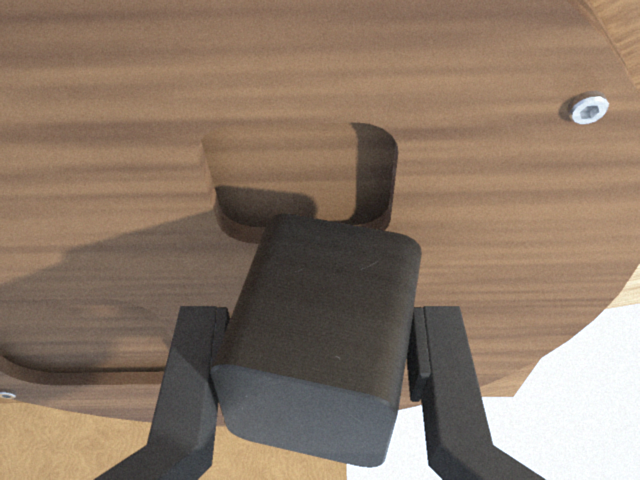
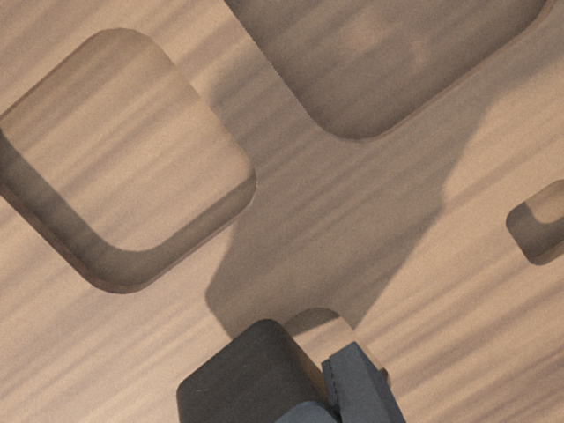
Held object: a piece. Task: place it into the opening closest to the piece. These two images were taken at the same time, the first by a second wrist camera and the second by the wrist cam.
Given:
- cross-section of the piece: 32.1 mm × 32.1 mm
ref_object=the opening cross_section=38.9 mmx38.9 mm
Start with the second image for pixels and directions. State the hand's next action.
Swing the piece's back end 14° to the left and 2° further from the camera, pivoting on its leading end. Move the piece 14.6 mm to the right and 6.7 mm further from the camera. Then push it straight in.

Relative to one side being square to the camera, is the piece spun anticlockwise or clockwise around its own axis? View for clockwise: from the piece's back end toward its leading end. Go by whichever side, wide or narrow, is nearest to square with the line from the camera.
anticlockwise

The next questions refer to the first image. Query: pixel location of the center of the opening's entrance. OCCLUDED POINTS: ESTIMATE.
(301, 191)

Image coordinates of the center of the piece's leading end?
(341, 270)

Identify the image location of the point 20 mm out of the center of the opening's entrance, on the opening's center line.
(299, 273)

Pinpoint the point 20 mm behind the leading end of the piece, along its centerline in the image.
(320, 350)

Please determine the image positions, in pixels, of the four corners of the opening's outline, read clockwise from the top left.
(188, 126), (402, 121), (388, 241), (224, 244)

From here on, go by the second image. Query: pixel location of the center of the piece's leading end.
(255, 389)

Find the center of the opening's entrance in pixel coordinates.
(309, 381)

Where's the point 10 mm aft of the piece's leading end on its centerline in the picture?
(264, 413)

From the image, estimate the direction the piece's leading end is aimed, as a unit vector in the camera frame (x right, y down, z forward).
[-0.26, -0.26, 0.93]

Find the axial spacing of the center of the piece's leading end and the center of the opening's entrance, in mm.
11.2 mm

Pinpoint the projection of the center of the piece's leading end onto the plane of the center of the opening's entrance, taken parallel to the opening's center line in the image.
(256, 364)

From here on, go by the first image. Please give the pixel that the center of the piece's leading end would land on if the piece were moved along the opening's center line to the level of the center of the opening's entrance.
(340, 228)
